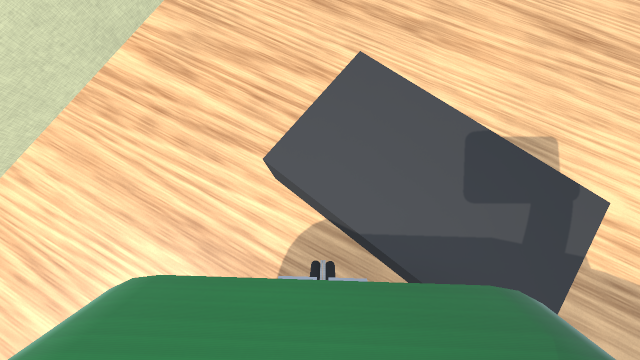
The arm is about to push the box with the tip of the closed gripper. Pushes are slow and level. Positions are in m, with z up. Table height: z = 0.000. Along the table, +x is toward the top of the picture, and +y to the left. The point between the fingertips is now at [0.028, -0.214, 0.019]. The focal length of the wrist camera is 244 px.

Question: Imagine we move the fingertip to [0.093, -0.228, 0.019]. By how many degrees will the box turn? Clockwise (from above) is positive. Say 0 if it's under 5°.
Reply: 30

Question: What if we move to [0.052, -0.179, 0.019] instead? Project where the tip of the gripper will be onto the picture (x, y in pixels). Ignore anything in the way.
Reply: [251, 224]

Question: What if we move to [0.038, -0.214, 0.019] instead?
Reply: [322, 254]

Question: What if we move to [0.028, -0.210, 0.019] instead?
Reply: [313, 276]

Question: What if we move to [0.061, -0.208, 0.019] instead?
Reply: [310, 207]

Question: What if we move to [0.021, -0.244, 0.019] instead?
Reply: [386, 292]
